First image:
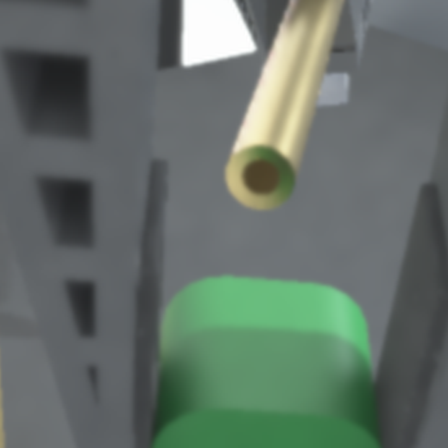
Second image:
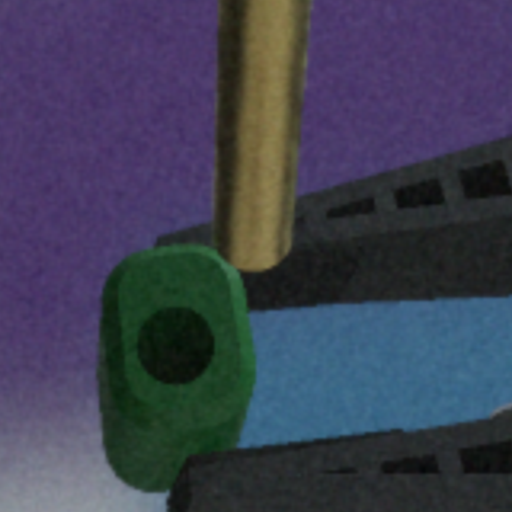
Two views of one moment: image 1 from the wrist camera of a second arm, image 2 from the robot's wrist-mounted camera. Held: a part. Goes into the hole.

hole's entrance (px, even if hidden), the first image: [244, 340]
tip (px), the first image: [260, 177]
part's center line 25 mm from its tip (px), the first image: [283, 107]
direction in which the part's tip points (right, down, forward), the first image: [-0.13, 0.60, -0.79]
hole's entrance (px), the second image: [175, 345]
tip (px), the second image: [252, 234]
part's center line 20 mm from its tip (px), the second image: [257, 131]
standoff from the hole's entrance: 27.3 mm
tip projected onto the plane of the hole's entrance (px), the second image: [231, 325]
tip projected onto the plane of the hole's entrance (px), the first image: [262, 289]
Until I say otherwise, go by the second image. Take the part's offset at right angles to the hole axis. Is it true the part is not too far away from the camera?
No
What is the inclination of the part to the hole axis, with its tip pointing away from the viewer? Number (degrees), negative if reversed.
-8
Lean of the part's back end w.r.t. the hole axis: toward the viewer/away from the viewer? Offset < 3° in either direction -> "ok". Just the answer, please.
away
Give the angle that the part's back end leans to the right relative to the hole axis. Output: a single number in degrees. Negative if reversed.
-5
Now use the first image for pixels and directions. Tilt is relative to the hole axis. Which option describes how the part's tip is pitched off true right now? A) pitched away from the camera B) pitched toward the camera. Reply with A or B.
B
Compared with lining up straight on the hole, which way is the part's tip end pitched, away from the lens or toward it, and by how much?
Toward the lens, 4°
